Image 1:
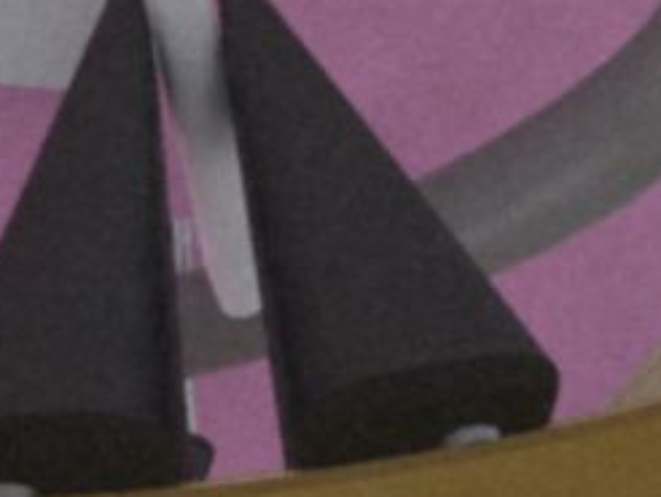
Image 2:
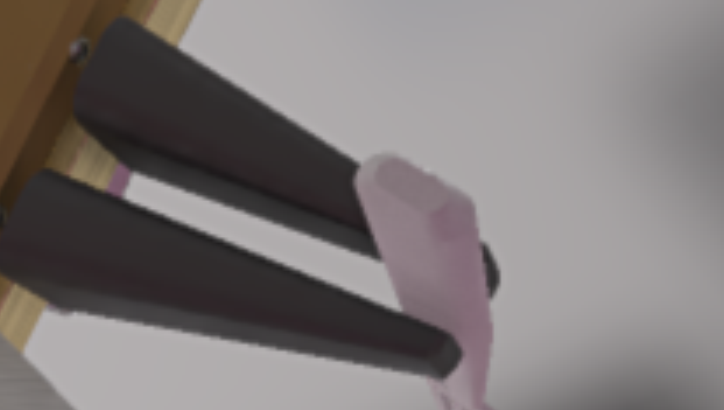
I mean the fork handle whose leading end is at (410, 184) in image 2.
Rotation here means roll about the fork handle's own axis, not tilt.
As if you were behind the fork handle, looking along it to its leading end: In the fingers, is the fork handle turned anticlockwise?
yes
